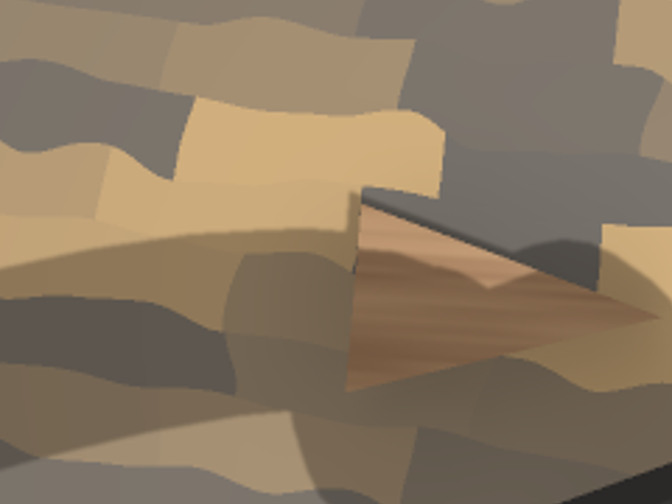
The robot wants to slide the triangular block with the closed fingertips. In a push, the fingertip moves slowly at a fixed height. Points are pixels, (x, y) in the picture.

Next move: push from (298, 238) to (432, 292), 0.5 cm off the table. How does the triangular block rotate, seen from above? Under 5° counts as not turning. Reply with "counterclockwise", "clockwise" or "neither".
neither
